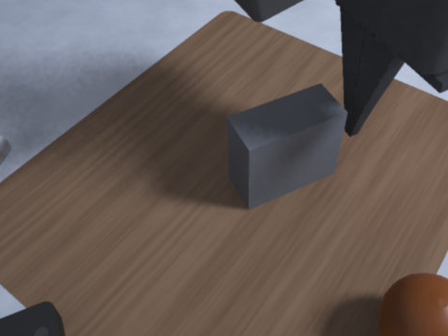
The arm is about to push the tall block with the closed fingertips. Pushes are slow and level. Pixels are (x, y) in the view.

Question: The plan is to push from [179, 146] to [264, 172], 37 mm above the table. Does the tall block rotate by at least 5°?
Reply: Yes.
